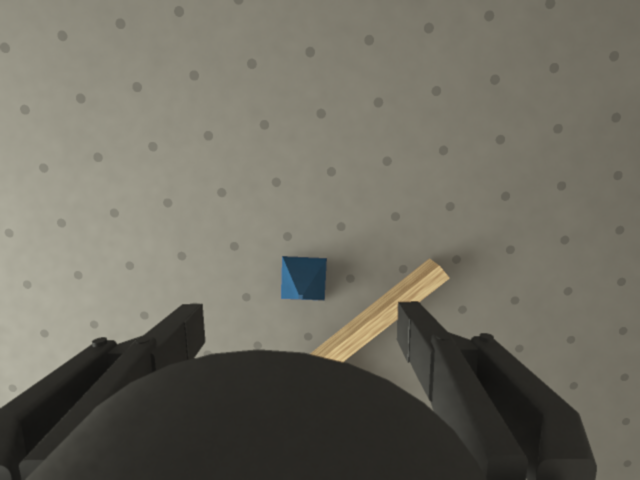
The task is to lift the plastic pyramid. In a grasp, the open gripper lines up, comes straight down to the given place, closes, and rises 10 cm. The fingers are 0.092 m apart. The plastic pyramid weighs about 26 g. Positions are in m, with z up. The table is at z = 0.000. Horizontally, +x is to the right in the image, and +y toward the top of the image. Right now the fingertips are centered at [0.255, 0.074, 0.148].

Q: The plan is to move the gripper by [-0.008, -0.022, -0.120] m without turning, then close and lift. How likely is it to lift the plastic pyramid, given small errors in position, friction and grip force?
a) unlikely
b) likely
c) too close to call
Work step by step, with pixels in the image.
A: Open fingertips: [243, 287] and [354, 286]
Their height above the table: 0.028 m
Way in: clear.
The fingers overlap it by 0.021 m from their tips.
Width at the pads: 0.019 m
Once gripped, the pads press on it about 20° from head-on.
Weight: about 26 g
Center of mass: [302, 283], 0.001 m horizontally from the middle of where it's gripped
The pads can hold that.
Answer: b
